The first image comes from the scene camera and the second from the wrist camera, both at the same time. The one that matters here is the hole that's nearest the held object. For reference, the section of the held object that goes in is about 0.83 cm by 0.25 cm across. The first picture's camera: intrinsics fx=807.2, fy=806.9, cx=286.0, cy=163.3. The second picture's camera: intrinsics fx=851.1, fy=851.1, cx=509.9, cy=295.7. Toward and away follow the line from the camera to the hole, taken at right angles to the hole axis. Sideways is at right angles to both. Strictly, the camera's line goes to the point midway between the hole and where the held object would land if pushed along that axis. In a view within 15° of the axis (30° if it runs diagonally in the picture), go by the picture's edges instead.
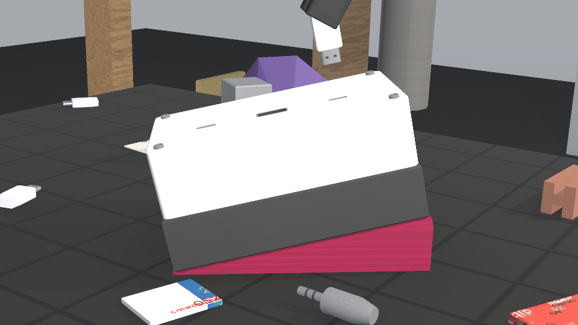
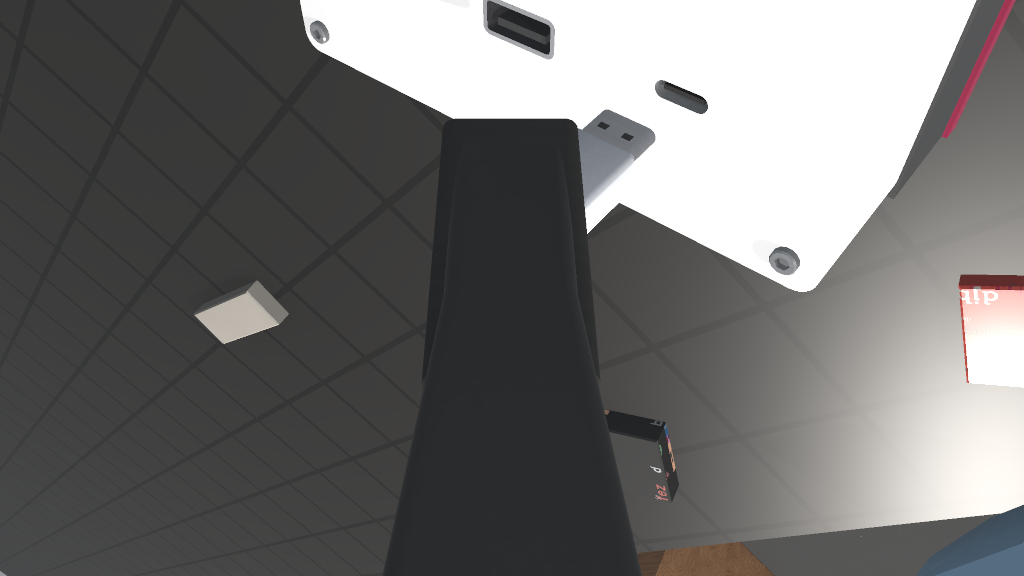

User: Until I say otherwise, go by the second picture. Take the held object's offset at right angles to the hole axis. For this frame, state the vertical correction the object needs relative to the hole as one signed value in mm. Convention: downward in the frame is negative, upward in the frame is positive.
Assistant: -1.6 mm
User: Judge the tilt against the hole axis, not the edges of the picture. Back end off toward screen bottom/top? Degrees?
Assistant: Toward screen bottom, 2°
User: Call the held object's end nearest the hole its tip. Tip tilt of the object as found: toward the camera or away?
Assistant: As found, the tip is tilted 3° toward the camera.
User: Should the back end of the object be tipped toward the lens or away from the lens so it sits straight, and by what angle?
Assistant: Toward the lens, 3°
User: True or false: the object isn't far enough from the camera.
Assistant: True
